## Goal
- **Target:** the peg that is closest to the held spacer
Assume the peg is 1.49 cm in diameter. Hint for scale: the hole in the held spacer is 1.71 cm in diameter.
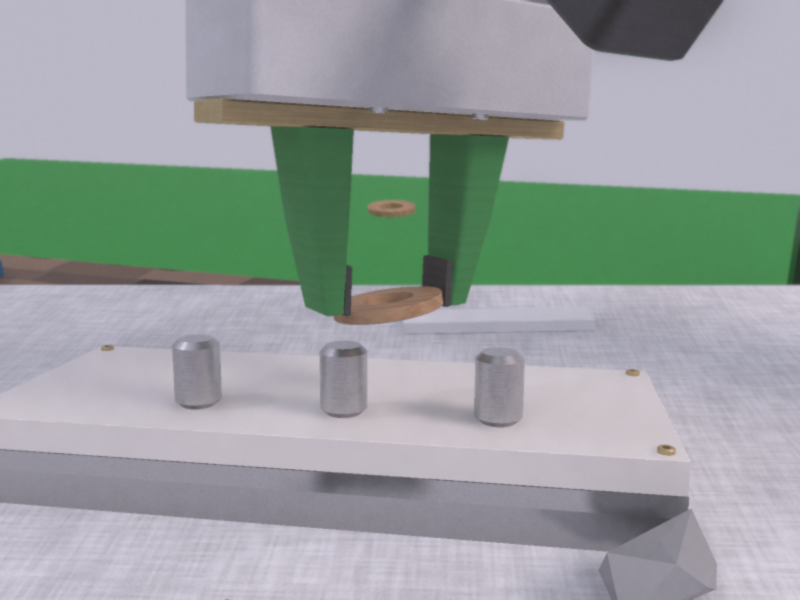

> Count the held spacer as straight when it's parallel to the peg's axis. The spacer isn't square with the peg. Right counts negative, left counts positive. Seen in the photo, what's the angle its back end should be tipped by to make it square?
-8°

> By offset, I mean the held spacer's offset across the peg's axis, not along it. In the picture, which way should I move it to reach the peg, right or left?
left

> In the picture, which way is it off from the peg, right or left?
right

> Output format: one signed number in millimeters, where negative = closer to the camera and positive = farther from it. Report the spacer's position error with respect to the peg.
2.1

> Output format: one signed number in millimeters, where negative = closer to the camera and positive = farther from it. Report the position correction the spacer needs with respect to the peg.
-2.1

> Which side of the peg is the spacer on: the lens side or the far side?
the far side
